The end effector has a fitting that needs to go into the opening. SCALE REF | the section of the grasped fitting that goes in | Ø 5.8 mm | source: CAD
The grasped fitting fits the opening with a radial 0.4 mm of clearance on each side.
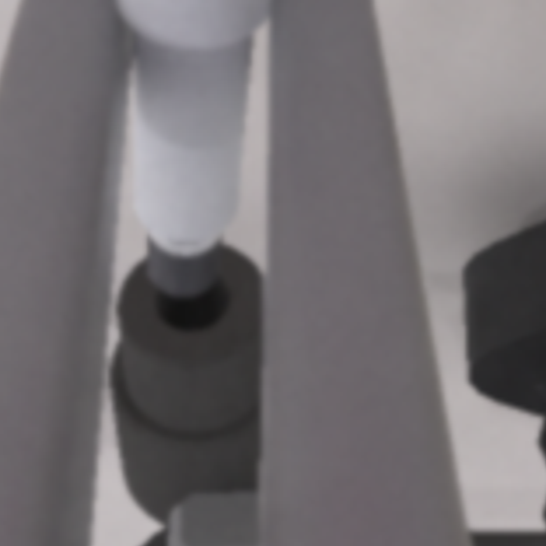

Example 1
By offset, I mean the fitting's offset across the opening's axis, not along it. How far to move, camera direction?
7.6 mm away from the camera.
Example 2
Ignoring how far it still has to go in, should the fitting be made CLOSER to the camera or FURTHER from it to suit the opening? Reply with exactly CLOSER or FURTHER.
FURTHER
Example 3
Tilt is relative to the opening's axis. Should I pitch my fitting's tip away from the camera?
No.
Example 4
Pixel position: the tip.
(183, 266)
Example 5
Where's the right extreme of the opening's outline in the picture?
(230, 294)
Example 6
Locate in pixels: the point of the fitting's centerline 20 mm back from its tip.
(191, 99)
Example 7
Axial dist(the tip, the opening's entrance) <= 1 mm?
No
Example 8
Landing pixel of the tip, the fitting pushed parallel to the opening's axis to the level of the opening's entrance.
(194, 375)
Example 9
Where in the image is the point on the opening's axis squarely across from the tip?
(181, 189)
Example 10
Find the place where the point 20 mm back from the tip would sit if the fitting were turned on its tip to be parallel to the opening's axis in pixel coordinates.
(166, 91)
